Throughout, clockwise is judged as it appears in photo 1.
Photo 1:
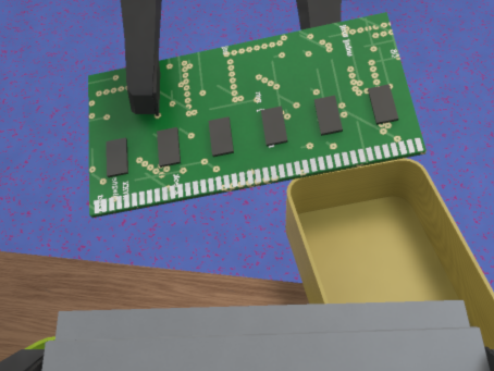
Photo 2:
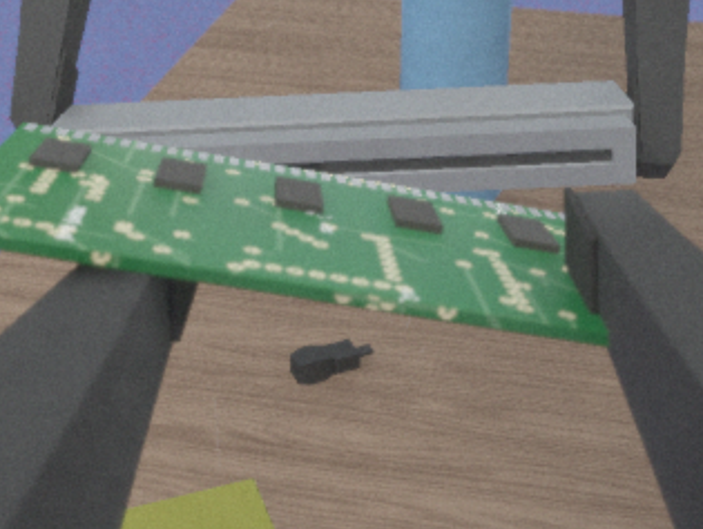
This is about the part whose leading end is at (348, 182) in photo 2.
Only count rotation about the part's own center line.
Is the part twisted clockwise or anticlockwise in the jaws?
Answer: anticlockwise
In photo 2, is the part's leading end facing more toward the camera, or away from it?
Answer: away
